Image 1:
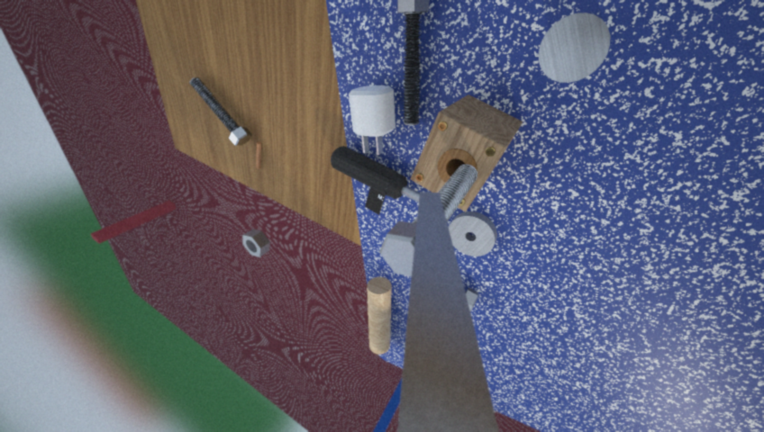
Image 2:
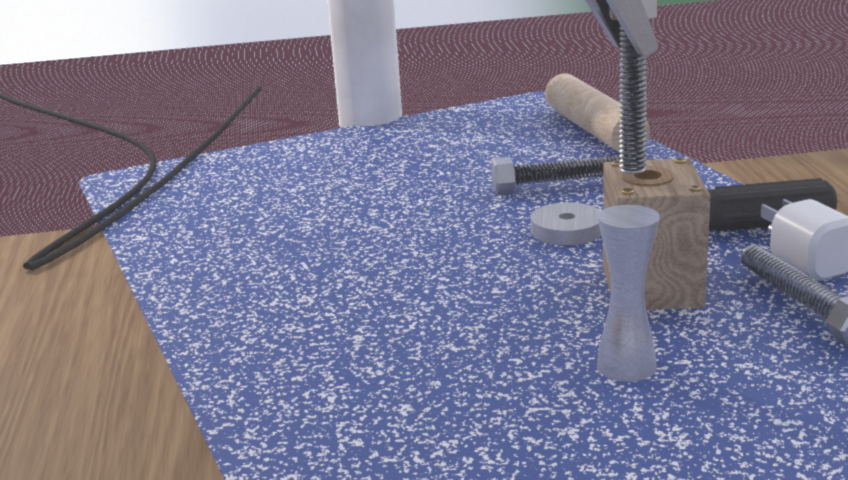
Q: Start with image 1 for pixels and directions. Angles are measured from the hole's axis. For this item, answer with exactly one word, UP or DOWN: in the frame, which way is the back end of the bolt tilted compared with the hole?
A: DOWN
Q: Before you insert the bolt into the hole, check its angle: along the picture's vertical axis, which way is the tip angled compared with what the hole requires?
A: Up
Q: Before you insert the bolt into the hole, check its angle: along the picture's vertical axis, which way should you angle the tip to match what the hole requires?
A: Down
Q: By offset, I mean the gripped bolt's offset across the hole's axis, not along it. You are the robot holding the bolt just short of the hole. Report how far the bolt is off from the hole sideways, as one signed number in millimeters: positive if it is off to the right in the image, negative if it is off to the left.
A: +7.6 mm
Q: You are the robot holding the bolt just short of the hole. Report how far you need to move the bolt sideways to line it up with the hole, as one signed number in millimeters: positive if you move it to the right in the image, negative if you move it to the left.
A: -7.6 mm
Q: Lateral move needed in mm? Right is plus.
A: -7.6 mm
